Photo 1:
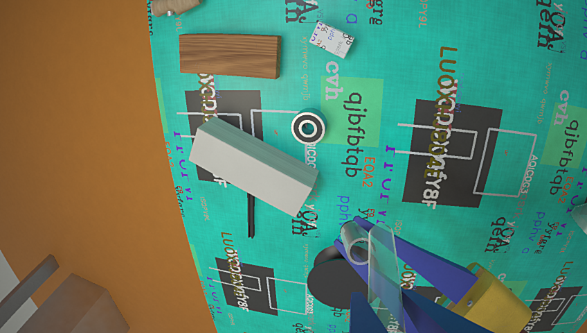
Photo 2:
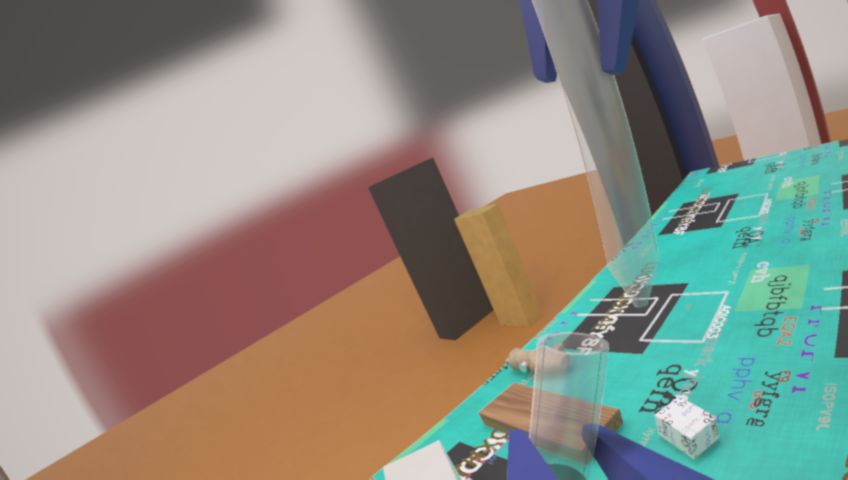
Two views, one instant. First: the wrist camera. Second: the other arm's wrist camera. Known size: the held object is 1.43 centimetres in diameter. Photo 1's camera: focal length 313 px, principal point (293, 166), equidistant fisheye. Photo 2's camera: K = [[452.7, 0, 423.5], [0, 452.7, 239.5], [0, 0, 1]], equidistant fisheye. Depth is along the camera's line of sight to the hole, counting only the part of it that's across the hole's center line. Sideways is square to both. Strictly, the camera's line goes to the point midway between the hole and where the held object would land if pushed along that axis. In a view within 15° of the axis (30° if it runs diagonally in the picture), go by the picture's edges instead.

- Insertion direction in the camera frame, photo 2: [0.00, 1.00, 0.10]

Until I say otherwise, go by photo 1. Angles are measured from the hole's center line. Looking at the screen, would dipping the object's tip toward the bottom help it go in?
Yes
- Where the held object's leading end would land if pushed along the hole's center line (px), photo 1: (377, 221)
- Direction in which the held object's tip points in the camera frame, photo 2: [0.28, 0.96, 0.10]
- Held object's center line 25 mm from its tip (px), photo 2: (624, 216)
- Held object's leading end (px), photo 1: (380, 224)
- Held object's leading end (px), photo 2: (641, 305)
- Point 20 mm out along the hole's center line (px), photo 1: (367, 263)

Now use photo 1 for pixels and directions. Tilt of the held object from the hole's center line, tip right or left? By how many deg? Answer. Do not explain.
10° right

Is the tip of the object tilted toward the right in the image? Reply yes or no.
yes
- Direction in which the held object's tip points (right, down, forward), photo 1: [0.21, -0.30, 0.93]
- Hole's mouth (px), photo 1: (361, 251)
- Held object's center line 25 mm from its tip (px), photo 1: (381, 246)
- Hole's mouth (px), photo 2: (573, 342)

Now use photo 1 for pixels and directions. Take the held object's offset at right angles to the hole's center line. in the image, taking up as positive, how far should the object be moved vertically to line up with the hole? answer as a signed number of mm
-20 mm

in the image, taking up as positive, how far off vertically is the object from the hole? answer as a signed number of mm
+20 mm
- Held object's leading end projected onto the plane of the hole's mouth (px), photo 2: (638, 332)
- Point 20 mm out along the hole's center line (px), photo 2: (578, 265)

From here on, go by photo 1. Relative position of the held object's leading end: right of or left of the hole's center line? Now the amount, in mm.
9 mm right

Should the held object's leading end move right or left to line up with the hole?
Left
